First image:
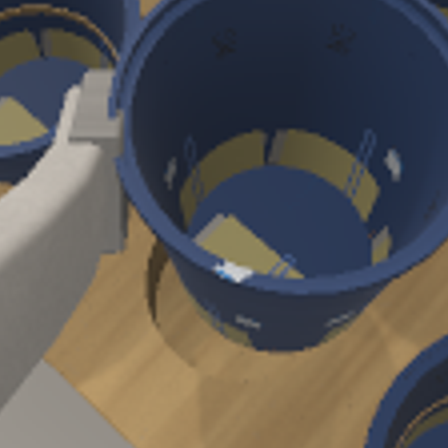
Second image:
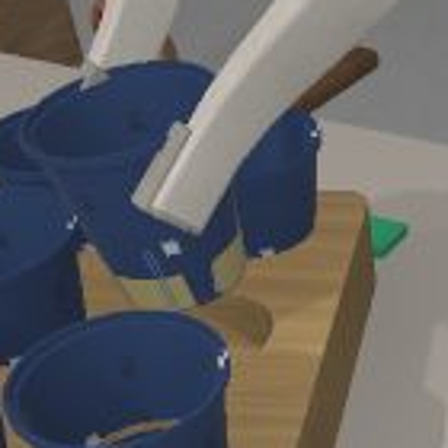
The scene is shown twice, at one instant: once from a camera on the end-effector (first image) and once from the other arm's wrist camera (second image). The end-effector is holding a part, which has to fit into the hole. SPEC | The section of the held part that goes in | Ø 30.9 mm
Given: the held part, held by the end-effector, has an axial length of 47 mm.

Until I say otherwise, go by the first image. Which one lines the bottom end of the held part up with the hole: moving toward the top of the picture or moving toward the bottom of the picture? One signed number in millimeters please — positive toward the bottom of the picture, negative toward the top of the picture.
+0.6
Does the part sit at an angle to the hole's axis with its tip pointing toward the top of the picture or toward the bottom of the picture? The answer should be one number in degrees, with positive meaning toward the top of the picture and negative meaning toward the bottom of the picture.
-6
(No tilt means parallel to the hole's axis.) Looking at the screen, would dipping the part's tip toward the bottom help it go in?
No
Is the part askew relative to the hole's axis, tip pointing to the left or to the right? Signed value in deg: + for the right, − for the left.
-2
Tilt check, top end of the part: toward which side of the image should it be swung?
Left
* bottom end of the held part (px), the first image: [277, 253]
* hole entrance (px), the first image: [244, 280]
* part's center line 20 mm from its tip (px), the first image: [285, 201]
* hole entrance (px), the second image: [209, 330]
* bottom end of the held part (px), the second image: [186, 274]
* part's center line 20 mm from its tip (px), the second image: [160, 209]
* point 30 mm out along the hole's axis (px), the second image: [186, 233]
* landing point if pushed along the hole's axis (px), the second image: [197, 321]
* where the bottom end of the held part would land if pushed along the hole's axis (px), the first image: [276, 276]
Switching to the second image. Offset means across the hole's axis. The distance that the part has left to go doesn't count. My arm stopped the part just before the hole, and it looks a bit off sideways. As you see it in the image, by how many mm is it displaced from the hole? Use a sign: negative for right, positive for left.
+2.4 mm
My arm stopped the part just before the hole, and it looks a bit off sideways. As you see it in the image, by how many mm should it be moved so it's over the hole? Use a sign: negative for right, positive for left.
-2.4 mm
